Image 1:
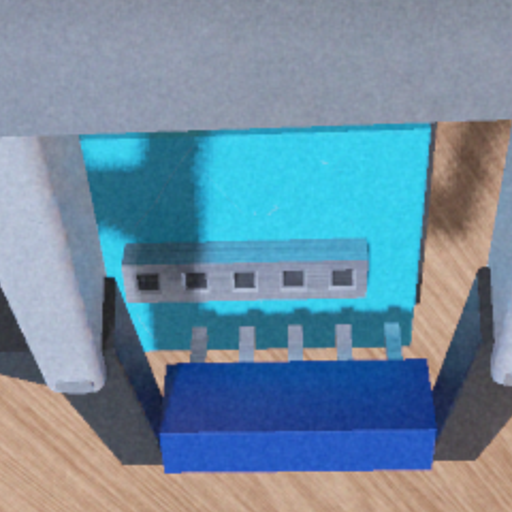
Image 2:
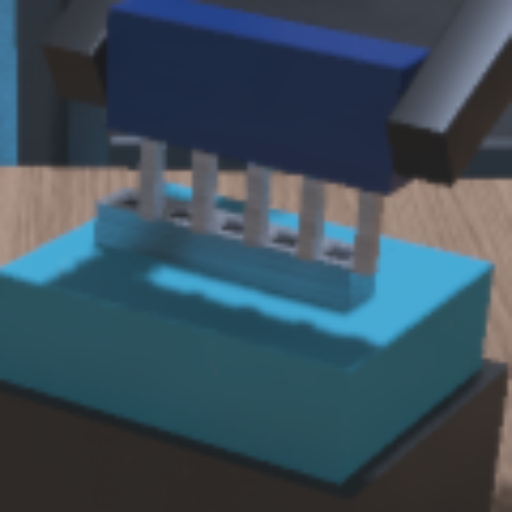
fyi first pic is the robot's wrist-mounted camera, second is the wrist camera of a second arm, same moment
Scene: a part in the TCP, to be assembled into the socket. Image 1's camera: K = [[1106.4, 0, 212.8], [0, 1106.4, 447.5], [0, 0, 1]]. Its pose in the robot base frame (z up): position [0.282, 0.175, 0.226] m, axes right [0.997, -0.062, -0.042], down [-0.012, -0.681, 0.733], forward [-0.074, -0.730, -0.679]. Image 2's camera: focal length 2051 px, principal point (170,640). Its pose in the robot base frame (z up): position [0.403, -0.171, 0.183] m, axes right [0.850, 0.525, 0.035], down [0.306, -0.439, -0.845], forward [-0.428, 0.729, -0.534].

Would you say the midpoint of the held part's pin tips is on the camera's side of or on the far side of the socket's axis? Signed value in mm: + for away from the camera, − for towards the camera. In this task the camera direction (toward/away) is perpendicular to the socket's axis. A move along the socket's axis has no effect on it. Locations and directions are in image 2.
-11.7
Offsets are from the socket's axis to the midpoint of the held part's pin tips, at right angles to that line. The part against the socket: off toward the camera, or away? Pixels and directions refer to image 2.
toward the camera
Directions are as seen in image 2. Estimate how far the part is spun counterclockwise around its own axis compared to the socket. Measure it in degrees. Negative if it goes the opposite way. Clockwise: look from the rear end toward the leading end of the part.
0
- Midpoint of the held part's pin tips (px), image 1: (295,330)
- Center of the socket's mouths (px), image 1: (244,281)
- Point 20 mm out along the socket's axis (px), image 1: (241,365)
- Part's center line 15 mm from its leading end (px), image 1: (295,393)
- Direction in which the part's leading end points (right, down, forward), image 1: [0.04, -0.73, 0.68]
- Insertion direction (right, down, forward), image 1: [0.04, -0.73, 0.68]
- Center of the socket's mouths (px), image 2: (234,225)
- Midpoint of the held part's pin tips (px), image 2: (254,243)
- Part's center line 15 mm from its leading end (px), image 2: (261,130)
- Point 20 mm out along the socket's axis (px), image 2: (242,79)
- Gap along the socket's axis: 2.2 mm
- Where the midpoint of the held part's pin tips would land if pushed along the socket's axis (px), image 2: (253,259)
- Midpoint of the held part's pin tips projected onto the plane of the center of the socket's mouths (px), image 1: (295,322)
